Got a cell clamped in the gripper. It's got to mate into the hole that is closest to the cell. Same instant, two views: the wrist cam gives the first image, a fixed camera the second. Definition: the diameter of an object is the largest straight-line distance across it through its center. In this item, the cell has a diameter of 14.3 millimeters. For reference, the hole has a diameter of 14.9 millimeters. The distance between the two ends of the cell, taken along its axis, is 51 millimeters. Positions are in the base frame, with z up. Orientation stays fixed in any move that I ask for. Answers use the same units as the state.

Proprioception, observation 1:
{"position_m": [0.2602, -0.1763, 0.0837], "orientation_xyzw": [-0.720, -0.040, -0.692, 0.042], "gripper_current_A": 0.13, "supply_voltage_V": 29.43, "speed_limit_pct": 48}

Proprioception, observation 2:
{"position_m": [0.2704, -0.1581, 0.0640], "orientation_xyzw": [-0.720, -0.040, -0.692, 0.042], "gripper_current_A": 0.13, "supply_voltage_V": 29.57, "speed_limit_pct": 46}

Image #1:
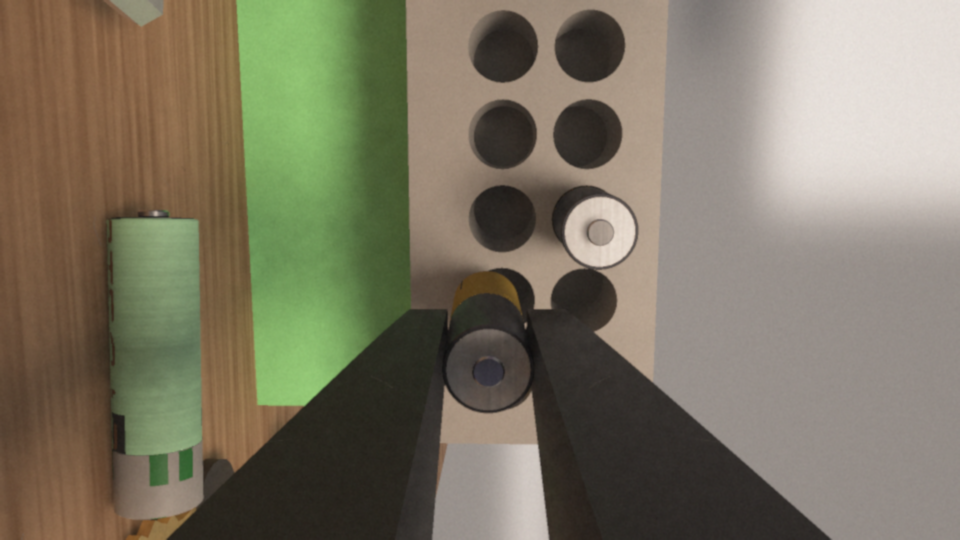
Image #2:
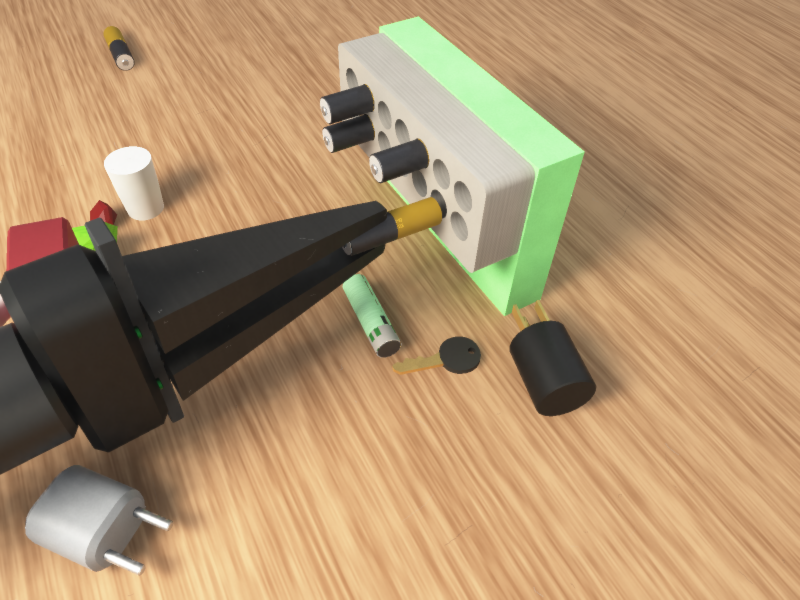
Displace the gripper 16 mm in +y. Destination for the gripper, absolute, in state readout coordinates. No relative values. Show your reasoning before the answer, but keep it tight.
Now at [0.2704, -0.1581, 0.0640]
Move by [0.0000, 0.0160, 0.0000]
x: 0.2704 + 0.0000 = 0.2704
y: -0.1581 + 0.0160 = -0.1421
z: 0.0640 + 0.0000 = 0.0640
Answer: [0.2704, -0.1421, 0.0640]
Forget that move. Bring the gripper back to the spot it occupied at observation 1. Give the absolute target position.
[0.2602, -0.1763, 0.0837]
